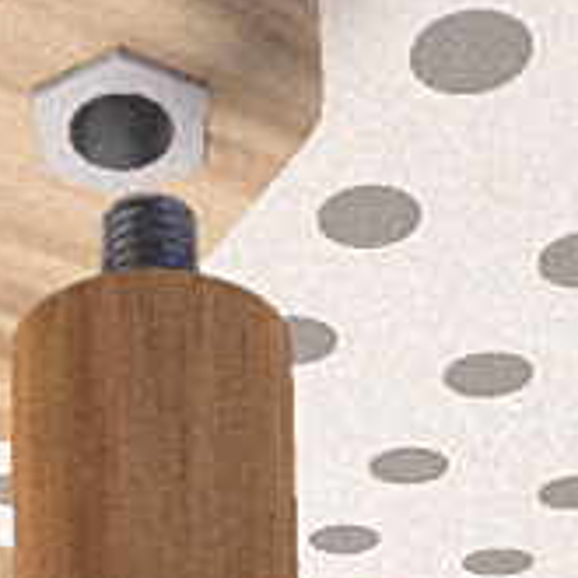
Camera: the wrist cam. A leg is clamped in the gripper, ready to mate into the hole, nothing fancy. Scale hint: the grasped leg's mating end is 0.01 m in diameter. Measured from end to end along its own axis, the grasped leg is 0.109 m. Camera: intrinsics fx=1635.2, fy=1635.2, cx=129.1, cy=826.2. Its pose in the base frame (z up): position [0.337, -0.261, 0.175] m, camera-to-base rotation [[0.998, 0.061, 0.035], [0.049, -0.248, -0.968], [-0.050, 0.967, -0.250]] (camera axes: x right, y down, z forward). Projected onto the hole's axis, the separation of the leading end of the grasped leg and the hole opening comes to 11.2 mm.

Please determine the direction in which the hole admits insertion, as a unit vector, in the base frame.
[-0.05, -0.10, -0.99]
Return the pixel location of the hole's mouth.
(121, 132)
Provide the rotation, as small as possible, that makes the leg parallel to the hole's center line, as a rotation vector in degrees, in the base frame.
[-4, -1, 0]
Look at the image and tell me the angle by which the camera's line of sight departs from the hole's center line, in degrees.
46.8
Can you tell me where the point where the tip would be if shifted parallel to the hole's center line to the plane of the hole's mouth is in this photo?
(147, 132)
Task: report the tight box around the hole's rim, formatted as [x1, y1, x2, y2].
[68, 92, 174, 171]
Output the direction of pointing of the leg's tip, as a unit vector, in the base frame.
[-0.06, -0.04, -1.00]
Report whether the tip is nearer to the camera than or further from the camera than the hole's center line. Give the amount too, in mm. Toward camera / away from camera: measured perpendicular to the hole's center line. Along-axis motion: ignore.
0 mm
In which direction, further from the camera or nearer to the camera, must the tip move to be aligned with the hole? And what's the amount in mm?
0 mm
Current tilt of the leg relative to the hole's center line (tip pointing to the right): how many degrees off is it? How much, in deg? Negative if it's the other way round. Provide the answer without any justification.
-0.6
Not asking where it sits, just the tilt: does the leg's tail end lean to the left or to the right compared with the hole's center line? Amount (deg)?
0.6° right
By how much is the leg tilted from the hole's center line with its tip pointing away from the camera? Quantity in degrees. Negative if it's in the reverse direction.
-3.6
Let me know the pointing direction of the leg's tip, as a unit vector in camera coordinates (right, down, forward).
[-0.01, -0.96, 0.29]
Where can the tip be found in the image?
(148, 220)
